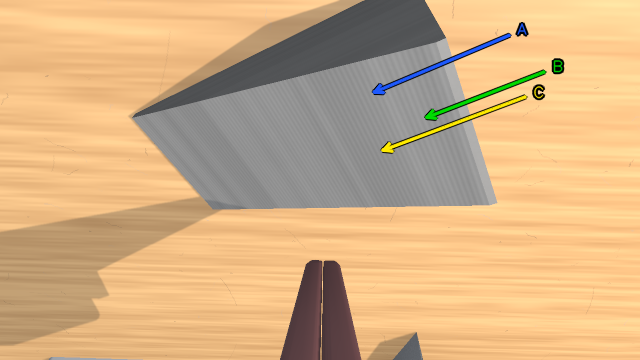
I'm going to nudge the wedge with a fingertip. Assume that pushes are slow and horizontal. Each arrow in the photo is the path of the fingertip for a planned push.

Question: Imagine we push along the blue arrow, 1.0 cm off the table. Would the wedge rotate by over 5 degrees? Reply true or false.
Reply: false
